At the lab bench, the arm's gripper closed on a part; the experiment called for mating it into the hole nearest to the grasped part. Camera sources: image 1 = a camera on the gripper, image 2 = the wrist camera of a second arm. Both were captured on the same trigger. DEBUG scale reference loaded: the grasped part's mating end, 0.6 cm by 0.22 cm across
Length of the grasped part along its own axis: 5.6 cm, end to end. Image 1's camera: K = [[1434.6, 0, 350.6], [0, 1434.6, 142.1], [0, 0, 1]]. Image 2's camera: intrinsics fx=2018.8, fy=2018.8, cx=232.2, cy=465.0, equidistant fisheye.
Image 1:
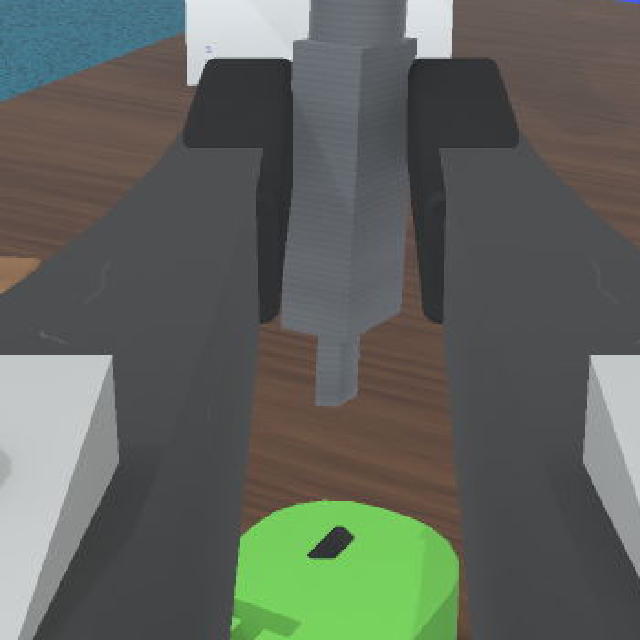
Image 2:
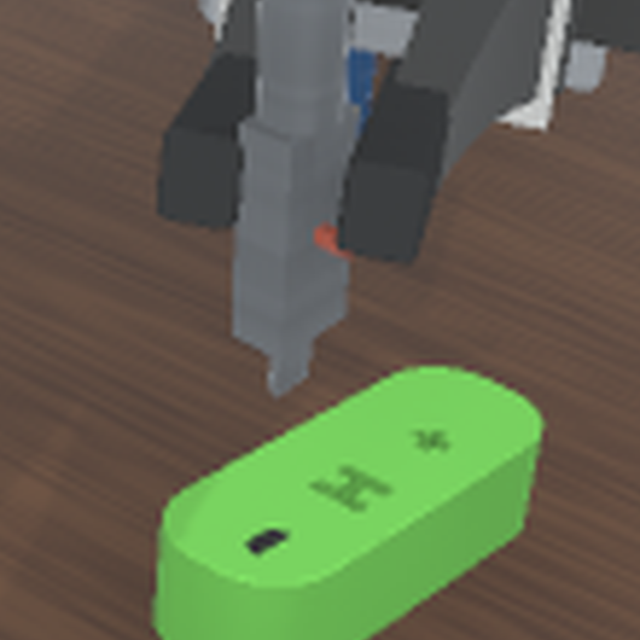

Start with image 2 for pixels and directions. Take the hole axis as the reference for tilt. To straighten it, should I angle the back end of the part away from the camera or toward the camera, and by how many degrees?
Away from the camera, 7.0 degrees
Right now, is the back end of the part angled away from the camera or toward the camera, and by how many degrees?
Toward the camera, 7.0 degrees
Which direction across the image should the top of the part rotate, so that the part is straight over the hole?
Right
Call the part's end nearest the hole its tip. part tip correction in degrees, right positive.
-3.0
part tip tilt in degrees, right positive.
3.0
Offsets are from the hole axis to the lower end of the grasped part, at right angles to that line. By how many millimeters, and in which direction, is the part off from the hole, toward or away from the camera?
4 mm away from the camera
